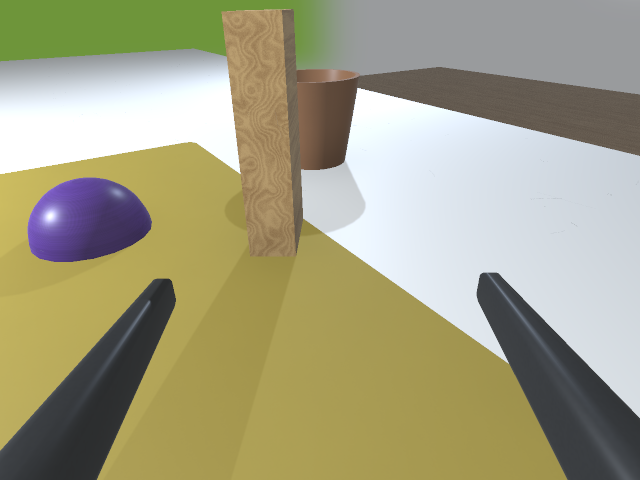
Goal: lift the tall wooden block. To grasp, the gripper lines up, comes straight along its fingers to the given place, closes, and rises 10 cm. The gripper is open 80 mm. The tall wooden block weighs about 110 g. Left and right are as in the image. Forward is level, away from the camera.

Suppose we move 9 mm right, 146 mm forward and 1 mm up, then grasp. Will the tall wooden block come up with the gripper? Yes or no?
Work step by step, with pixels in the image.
Open fingertips: (266, 136) and (409, 133)
Their height above the table: 65 mm
Way in: a finger hits the tall wooden block at (262, 153).
Answer: No

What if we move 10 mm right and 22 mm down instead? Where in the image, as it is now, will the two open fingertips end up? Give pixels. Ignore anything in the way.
(221, 352) and (500, 347)

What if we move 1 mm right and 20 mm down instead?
(190, 346) and (471, 342)

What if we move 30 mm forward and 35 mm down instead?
(216, 321) and (436, 317)

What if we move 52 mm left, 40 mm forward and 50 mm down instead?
(98, 336) and (296, 333)
